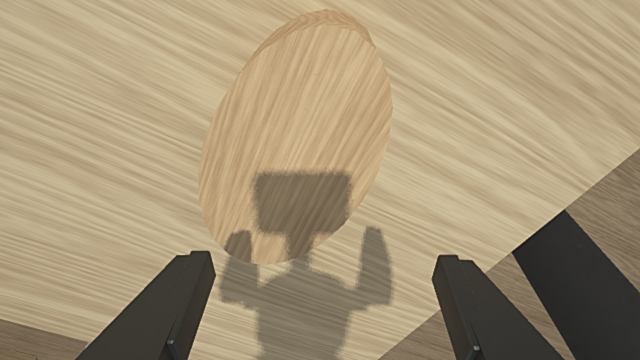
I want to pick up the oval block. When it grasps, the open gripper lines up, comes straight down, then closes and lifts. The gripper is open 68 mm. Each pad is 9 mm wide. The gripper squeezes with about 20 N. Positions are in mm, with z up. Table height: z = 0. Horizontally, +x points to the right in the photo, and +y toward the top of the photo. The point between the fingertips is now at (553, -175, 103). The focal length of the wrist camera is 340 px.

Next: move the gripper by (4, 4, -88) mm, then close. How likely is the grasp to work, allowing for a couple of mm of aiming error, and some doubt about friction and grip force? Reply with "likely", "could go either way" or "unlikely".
unlikely

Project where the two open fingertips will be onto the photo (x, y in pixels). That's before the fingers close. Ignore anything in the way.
(266, 125) and (398, 127)

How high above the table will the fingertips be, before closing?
14 mm
